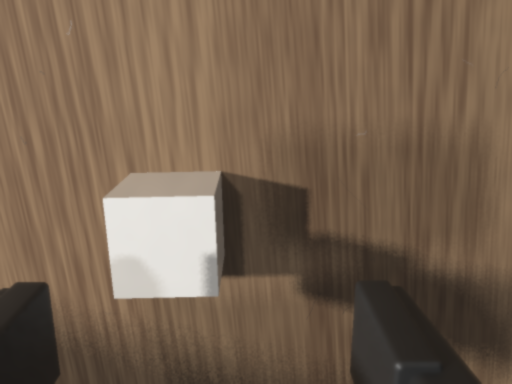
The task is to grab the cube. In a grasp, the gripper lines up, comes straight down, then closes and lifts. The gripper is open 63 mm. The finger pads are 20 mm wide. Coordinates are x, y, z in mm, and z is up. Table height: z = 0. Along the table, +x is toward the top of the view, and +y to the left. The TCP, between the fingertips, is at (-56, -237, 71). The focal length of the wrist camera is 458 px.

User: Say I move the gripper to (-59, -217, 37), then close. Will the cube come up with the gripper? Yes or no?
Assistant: No
